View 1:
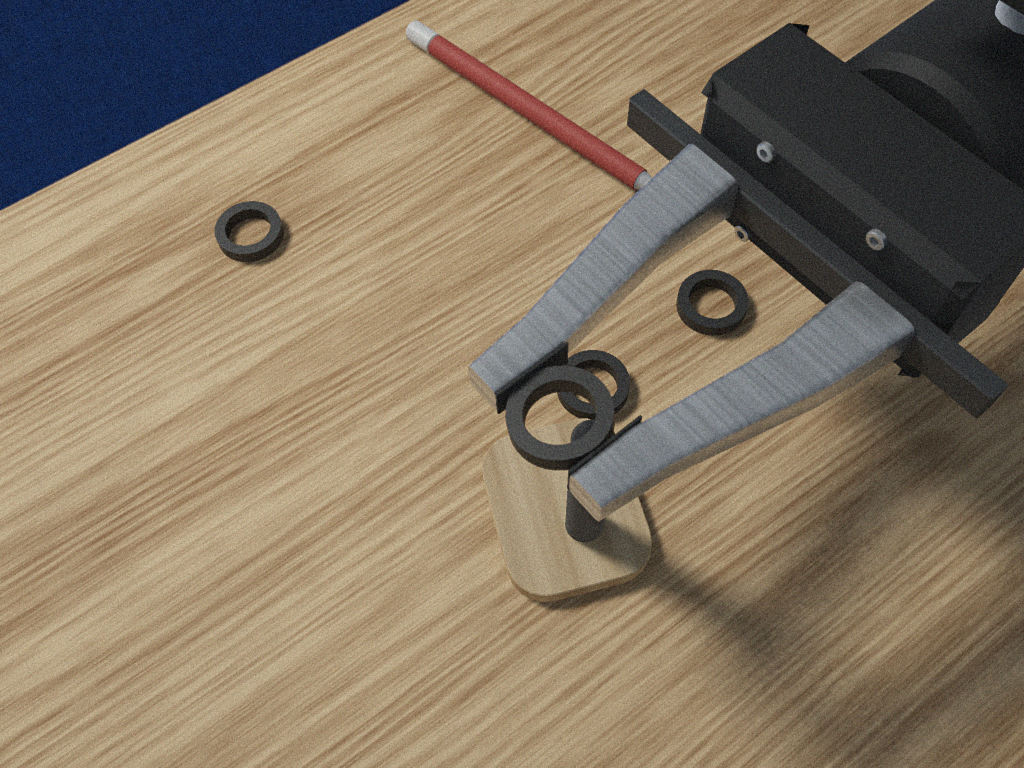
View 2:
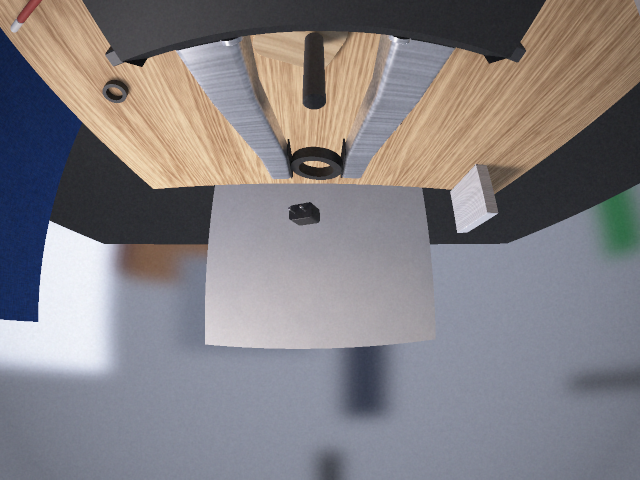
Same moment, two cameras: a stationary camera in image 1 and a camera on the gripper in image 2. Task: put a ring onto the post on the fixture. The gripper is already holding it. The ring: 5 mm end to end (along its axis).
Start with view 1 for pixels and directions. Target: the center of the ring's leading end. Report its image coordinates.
(561, 423)
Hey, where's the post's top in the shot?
(593, 438)
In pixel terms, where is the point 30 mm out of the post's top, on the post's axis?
(600, 379)
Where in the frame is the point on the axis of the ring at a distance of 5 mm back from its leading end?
(559, 412)
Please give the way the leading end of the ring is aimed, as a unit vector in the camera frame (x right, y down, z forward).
[0.13, 0.52, 0.84]
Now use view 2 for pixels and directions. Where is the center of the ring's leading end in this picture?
(317, 159)
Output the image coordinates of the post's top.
(314, 103)
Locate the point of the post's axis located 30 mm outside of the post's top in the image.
(314, 153)
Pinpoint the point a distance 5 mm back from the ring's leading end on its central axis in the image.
(316, 168)
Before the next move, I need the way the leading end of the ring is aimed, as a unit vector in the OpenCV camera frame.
[0.09, -0.98, 0.20]
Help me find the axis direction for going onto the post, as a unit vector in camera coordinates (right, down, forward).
[-0.01, -0.97, 0.25]
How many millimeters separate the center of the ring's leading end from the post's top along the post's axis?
25 mm
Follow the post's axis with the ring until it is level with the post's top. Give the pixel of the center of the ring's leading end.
(316, 119)
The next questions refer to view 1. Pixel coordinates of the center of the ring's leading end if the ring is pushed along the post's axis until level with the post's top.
(559, 470)
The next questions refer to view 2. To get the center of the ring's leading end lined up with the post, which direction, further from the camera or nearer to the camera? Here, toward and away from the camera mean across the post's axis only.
Nearer
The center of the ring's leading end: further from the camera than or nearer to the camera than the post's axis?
Further
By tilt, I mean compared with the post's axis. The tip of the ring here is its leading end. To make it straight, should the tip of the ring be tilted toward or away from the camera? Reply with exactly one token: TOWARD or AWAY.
AWAY
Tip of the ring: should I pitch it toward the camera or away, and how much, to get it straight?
Away, 3°
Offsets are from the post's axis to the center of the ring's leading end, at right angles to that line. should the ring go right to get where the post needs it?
no
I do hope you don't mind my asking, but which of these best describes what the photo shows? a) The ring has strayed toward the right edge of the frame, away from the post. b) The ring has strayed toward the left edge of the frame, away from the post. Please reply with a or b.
a
